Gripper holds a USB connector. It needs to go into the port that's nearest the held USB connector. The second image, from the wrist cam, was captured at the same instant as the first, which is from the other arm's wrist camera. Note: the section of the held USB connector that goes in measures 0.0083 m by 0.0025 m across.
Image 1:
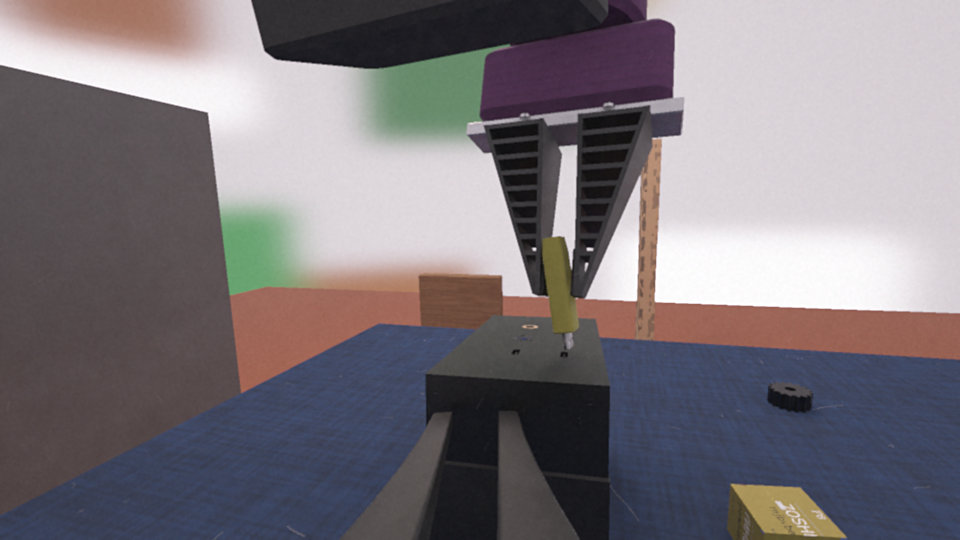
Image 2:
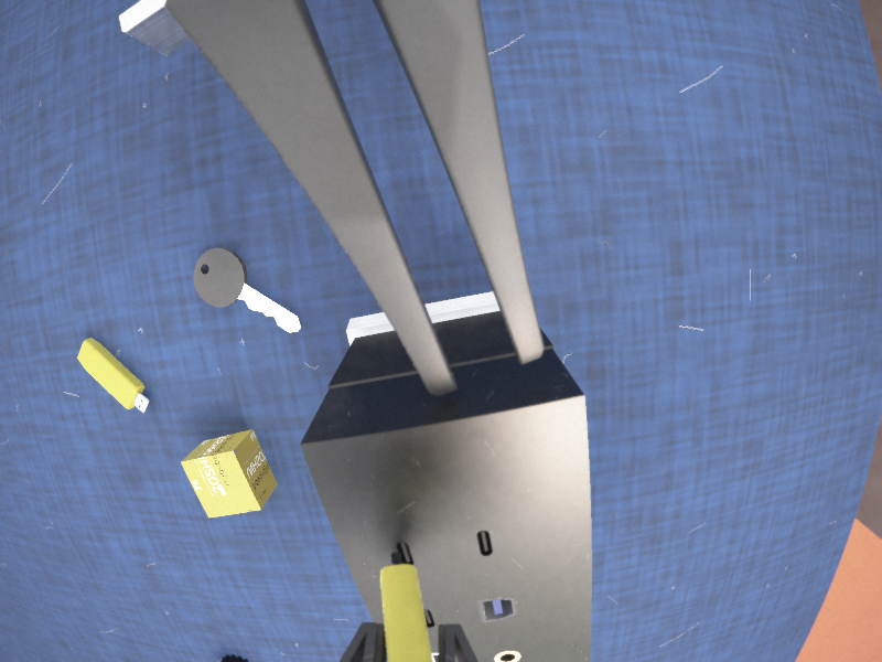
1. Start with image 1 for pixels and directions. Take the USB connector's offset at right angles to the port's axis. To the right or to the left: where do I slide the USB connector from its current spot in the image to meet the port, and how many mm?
To the left, 2 mm

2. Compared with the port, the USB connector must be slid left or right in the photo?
Left

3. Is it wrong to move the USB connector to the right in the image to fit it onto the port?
Yes

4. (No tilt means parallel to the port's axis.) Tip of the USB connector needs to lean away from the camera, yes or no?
Yes

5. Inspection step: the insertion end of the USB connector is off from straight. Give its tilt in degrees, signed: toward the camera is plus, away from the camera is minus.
3°

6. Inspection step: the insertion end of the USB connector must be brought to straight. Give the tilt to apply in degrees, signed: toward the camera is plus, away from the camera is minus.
-3°

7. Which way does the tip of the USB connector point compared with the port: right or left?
Right

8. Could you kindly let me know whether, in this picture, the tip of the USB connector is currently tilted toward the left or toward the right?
The tip is tilted toward the right.
